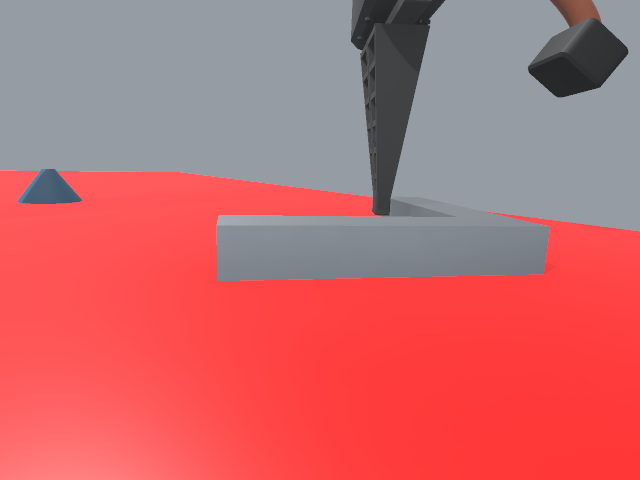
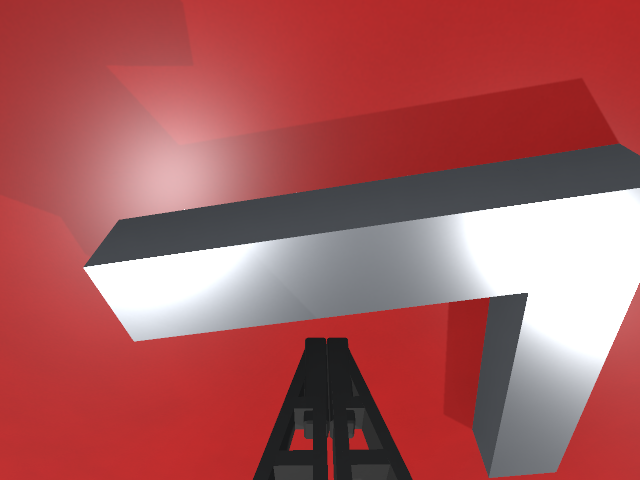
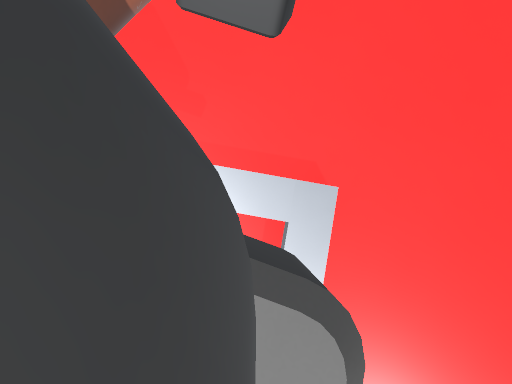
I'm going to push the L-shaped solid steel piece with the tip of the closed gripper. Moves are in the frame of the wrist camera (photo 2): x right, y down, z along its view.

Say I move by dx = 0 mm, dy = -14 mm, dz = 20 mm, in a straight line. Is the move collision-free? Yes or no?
No
